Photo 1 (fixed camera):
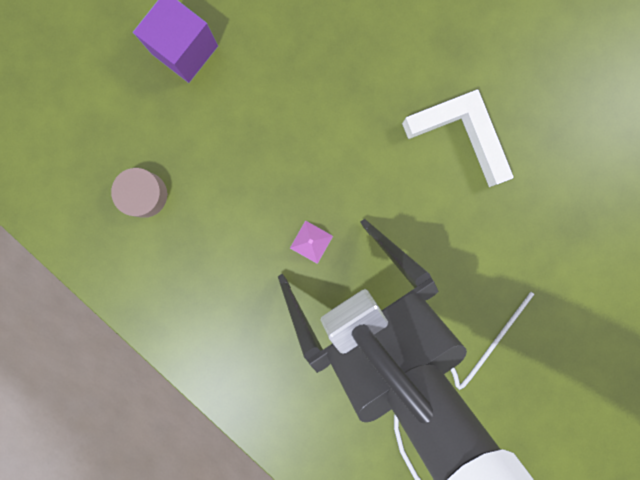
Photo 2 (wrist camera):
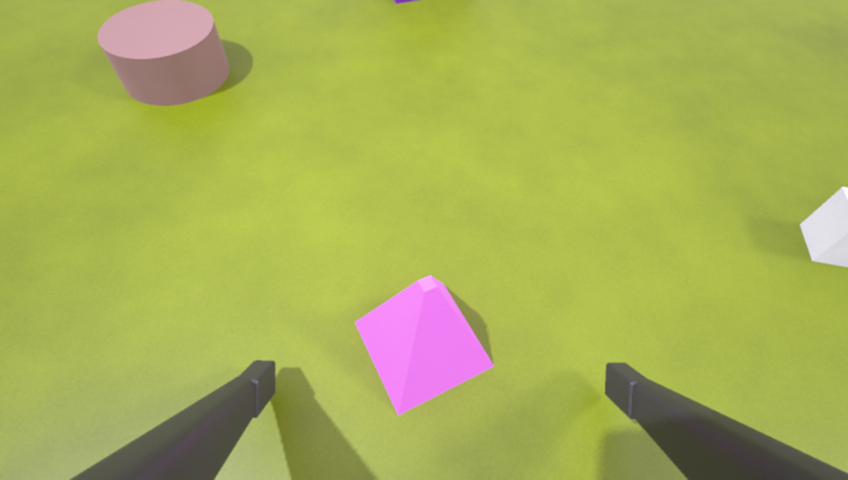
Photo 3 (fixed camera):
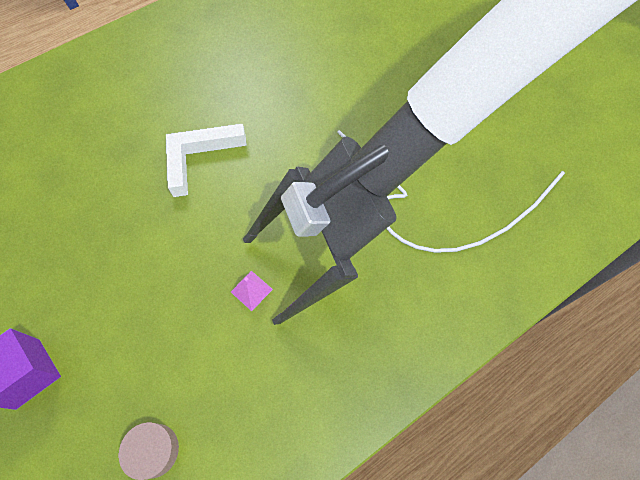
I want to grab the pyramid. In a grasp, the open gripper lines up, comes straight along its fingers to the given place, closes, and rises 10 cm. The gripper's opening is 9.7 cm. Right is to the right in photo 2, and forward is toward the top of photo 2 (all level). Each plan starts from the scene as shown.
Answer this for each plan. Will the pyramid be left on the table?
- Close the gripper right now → Yes
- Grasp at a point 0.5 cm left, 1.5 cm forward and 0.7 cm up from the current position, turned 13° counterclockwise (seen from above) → No
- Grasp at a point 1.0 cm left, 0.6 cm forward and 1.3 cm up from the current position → Yes
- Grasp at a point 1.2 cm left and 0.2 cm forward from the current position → Yes
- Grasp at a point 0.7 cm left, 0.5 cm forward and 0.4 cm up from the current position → Yes
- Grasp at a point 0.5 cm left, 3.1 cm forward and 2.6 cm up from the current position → Yes
